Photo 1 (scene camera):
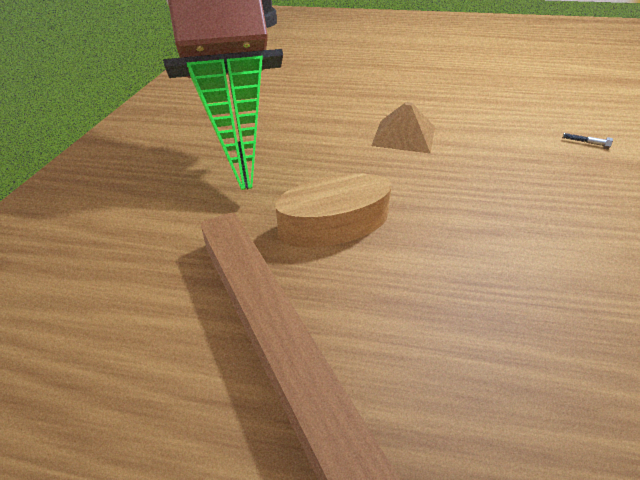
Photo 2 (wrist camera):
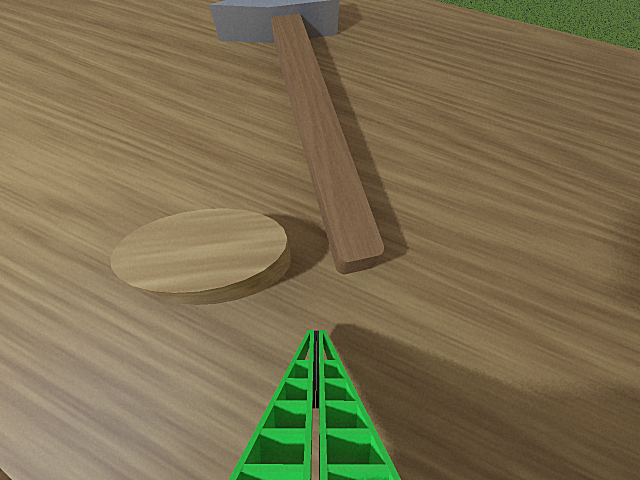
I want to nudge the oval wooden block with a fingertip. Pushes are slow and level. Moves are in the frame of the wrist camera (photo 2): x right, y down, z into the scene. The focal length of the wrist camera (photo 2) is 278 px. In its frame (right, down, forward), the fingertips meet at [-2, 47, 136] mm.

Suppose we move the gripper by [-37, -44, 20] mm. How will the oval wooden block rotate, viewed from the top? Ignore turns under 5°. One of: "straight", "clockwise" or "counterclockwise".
counterclockwise

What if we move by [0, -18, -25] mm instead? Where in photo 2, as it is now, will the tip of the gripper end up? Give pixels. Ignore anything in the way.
[315, 312]
